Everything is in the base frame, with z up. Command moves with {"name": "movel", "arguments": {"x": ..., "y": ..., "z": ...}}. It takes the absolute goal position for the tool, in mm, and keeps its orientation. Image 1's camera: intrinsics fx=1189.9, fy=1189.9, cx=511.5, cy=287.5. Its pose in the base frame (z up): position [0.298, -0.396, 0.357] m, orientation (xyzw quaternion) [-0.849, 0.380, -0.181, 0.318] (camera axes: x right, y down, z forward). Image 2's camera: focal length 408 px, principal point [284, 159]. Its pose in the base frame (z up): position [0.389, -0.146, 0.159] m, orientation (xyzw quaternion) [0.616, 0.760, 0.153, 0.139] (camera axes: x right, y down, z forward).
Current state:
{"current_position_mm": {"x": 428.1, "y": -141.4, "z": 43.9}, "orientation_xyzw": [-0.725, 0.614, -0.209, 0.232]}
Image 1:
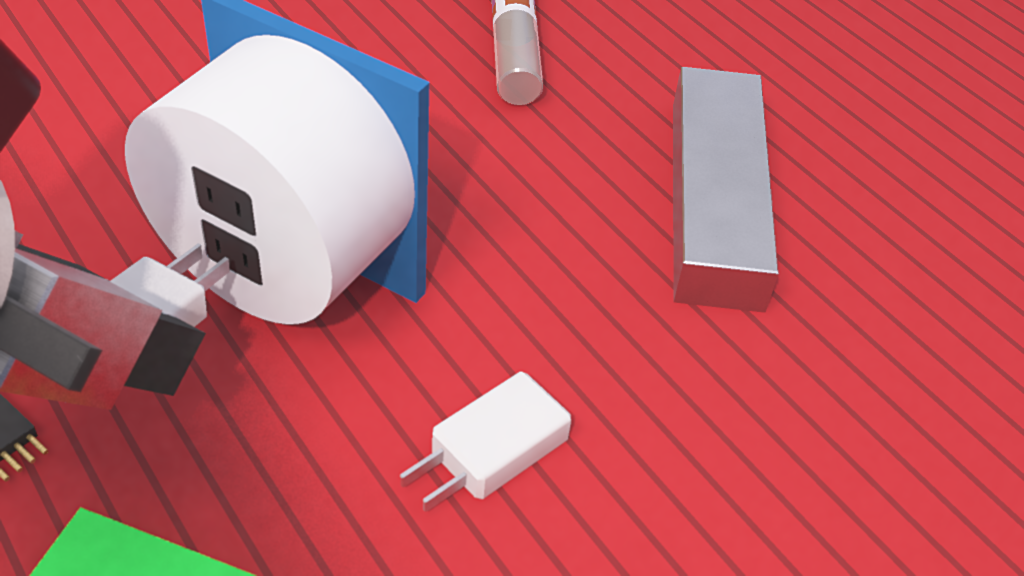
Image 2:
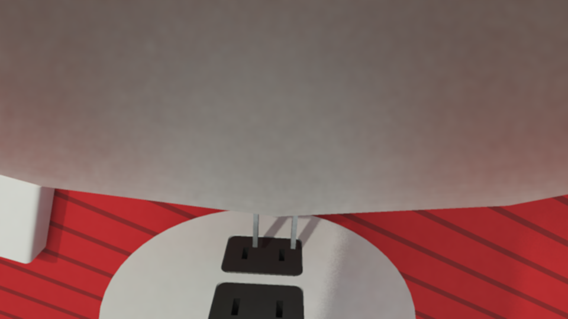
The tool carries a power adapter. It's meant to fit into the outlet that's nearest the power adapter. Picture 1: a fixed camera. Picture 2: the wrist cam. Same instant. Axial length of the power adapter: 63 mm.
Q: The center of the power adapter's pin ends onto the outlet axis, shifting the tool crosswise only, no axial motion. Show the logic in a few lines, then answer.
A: Now at {"x": 428.1, "y": -141.4, "z": 43.9}
Move by {"x": 0.6, "y": -3.5, "z": -0.3}
x: 428.1 + 0.6 = 428.7
y: -141.4 - 3.5 = -144.9
z: 43.9 - 0.3 = 43.6
So: {"name": "movel", "arguments": {"x": 428.7, "y": -144.9, "z": 43.6}}
